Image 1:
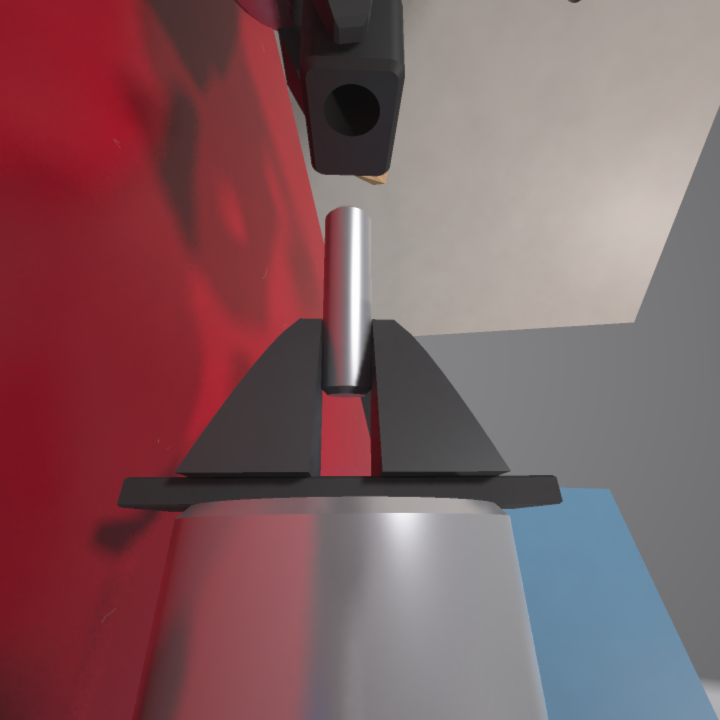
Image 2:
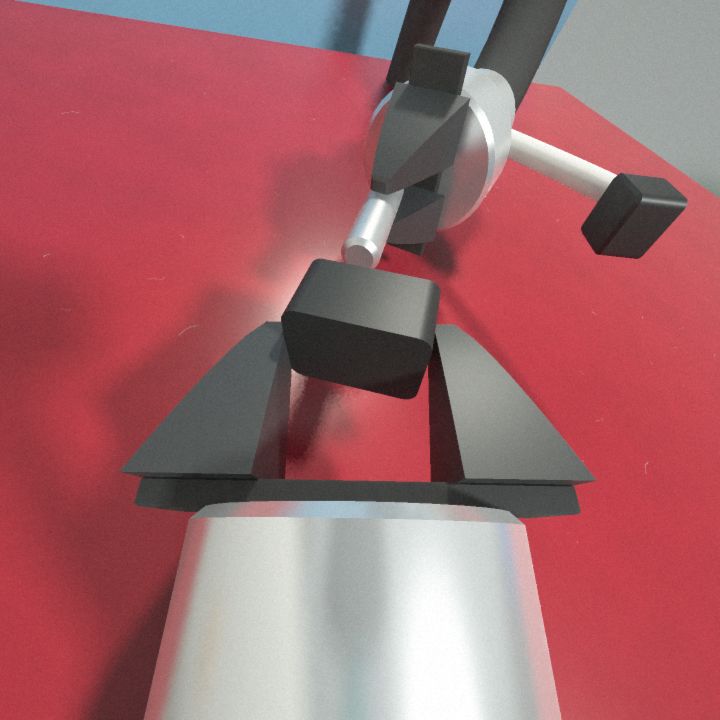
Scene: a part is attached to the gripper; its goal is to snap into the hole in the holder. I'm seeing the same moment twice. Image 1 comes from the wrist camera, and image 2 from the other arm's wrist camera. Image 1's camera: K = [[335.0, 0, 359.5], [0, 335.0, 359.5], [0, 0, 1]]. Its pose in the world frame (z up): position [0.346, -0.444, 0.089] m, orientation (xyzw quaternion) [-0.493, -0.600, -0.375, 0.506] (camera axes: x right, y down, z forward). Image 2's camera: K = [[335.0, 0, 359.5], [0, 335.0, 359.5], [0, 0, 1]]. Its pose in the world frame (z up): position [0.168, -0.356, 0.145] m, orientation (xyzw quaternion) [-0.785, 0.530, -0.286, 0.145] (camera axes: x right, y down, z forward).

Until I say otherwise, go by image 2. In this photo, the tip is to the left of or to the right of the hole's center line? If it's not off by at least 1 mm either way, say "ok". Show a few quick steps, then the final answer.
Tip at (358,258), hole at (392,305)
Gap along the axis ≈ 22.8 mm
Pushed straight in, it lands at (342,297)
Its miss has a component of 49.8 px to the left
Scale that way ≈ 3.01 px/mm
Offset = 49.8 / 3.01 = 16.5 mm
Final answer: left

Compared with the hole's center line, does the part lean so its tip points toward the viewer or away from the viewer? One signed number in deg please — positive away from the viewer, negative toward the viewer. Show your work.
Tip at (358,258)
50 mm back along its center line: (385,196)
If it were straight, that would be at (385,196)
The difference has a component of 0.0 px away from the viewer
At about 2.12 px/mm, that's 0.0 / 2.12 = 0.0 mm
Its tail end leans asin(0.0 / 50) = 0° that way
Final answer: 0
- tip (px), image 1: (348,216)
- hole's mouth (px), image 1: (352,112)
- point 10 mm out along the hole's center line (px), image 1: (351,140)
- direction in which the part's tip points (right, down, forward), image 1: [0.00, -0.98, 0.20]
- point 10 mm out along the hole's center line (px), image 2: (397,286)
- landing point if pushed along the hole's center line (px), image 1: (348,157)
